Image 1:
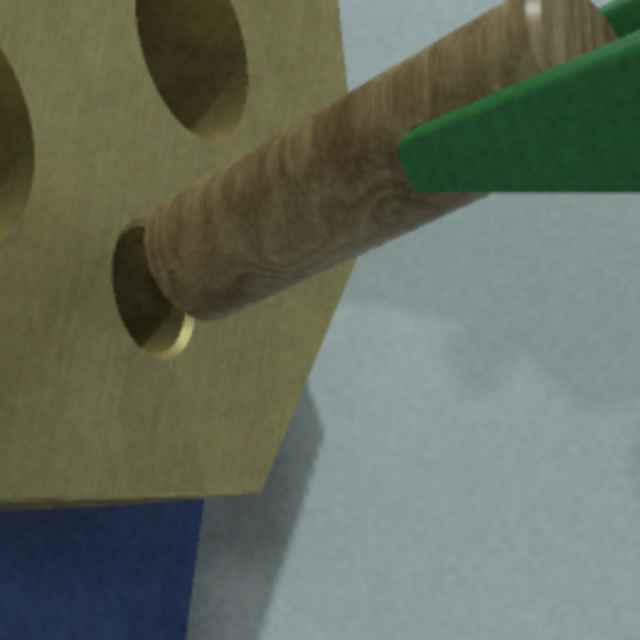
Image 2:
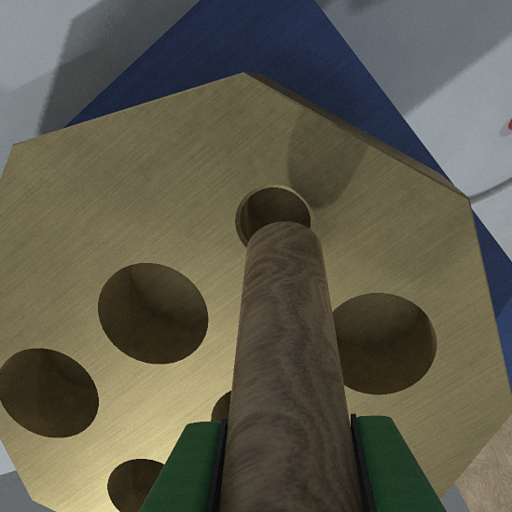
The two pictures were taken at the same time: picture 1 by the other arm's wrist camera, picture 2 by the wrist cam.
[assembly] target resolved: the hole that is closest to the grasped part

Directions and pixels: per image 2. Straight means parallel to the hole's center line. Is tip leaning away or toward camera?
toward
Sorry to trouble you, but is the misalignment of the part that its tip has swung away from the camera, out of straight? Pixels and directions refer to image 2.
No
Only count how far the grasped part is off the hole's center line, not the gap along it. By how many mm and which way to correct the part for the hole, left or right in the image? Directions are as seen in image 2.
4.7 mm left
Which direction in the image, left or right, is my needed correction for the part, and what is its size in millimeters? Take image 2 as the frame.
Left, 4.7 mm
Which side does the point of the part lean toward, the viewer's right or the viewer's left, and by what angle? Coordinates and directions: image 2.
The viewer's left, 9°
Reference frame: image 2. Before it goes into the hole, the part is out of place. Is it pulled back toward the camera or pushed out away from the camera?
Pushed out
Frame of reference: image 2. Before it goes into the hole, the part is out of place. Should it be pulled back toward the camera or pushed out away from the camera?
Pulled back
